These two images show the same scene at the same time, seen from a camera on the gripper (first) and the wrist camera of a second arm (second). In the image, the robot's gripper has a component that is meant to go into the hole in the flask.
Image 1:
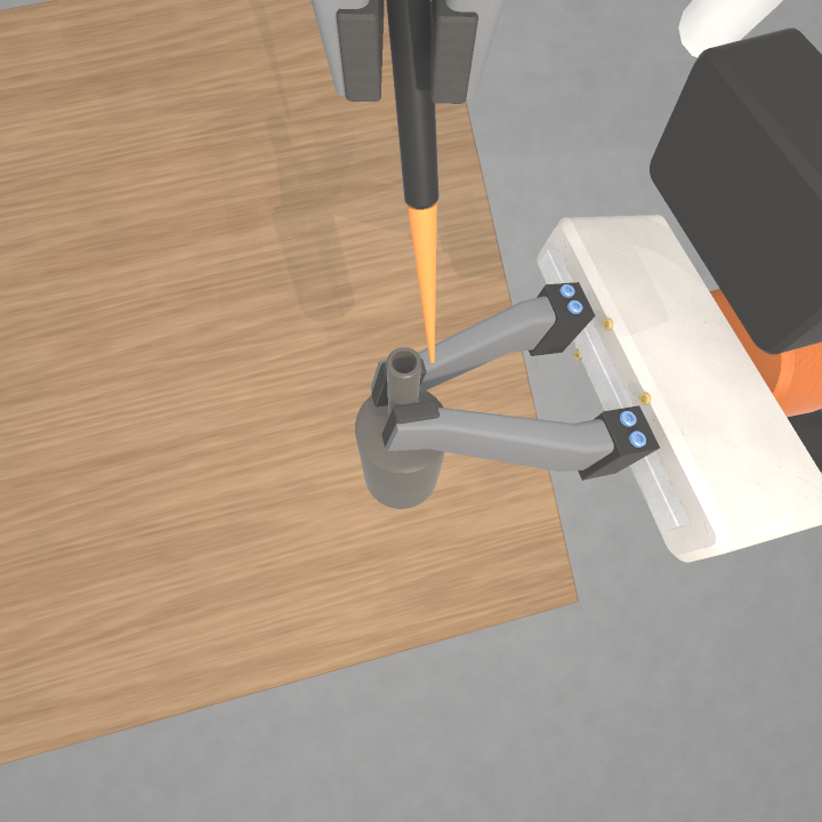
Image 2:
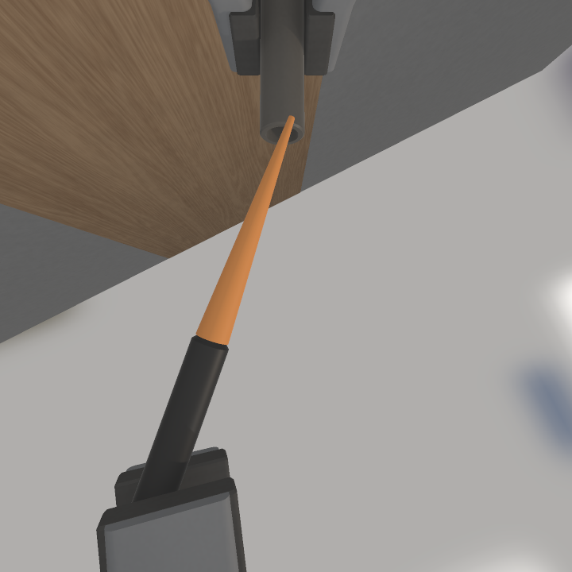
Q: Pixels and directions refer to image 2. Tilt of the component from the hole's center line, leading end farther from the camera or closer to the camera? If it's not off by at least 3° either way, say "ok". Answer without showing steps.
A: ok
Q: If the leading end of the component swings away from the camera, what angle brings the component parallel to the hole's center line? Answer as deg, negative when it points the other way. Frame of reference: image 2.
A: 1
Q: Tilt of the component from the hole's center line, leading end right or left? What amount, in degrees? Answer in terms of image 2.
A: 19° right
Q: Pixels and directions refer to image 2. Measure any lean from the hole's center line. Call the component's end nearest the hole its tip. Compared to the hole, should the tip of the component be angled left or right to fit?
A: Left.
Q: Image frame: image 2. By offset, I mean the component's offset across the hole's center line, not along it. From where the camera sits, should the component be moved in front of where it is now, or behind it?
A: behind
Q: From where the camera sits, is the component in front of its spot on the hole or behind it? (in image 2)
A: in front
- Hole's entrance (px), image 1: (404, 361)
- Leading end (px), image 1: (432, 361)
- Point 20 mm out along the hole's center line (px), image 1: (405, 325)
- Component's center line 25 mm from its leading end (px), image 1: (427, 291)
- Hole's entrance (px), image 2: (282, 135)
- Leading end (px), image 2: (291, 117)
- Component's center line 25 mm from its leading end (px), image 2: (252, 227)
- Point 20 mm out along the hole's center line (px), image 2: (282, 218)
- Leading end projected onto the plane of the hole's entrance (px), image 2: (291, 115)
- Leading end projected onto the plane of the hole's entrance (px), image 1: (432, 361)
